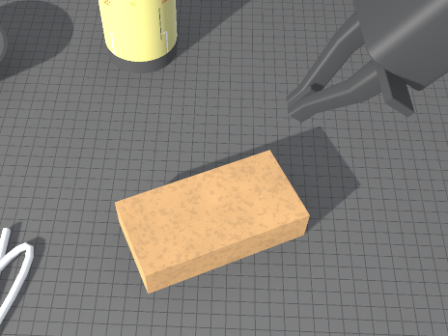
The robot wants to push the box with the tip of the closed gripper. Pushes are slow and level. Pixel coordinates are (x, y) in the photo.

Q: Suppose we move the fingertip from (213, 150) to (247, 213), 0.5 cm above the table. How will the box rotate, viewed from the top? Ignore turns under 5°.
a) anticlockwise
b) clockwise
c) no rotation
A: b
